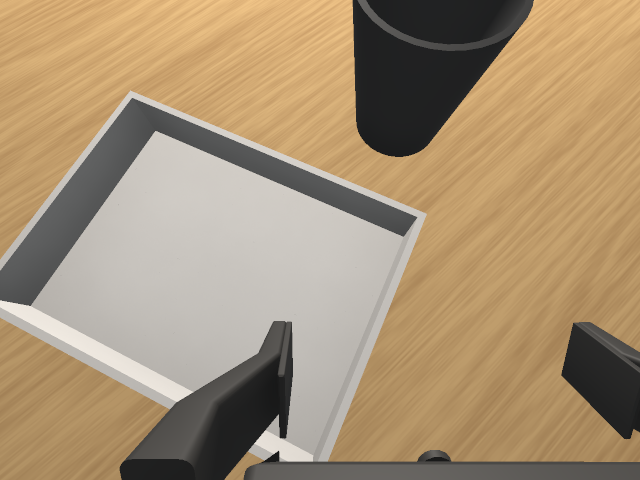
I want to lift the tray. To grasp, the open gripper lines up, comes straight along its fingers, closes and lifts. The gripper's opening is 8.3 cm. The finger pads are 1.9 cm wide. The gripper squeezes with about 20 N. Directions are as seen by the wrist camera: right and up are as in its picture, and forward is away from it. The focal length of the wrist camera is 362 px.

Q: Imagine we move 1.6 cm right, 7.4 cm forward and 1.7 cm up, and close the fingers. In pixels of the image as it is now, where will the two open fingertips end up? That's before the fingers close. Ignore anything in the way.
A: (334, 270) and (498, 270)

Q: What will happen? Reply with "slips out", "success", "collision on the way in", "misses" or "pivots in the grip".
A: slips out

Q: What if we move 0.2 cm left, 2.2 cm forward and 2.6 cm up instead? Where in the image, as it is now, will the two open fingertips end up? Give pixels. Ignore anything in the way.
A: (292, 260) and (520, 260)
